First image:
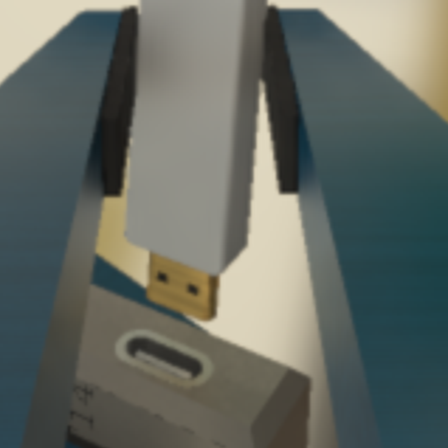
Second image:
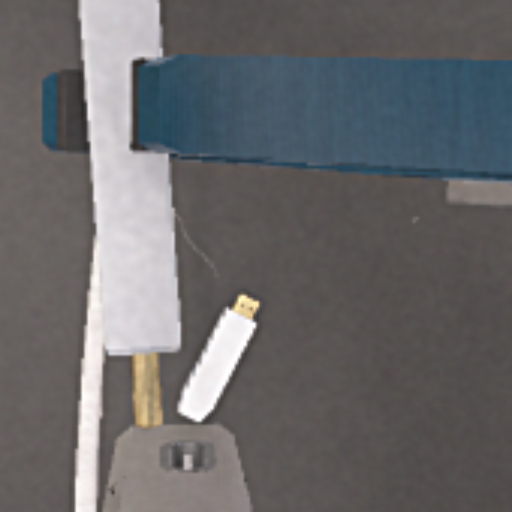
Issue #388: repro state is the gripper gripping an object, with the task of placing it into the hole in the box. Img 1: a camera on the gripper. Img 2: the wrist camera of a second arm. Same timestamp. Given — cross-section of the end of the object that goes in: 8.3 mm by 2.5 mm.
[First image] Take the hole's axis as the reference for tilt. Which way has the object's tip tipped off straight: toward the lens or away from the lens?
Toward the lens, by 2°.
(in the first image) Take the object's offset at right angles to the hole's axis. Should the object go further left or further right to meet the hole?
left
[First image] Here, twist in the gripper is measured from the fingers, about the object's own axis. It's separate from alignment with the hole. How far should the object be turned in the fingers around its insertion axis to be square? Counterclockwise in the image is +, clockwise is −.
29°
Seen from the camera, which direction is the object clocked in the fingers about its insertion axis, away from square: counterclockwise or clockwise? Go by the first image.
clockwise
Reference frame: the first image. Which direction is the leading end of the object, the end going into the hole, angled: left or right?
left
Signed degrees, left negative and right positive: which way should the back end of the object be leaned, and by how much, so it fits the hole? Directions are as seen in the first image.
-2°
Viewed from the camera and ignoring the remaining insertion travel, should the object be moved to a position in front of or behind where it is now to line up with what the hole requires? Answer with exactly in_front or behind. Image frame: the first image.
in_front
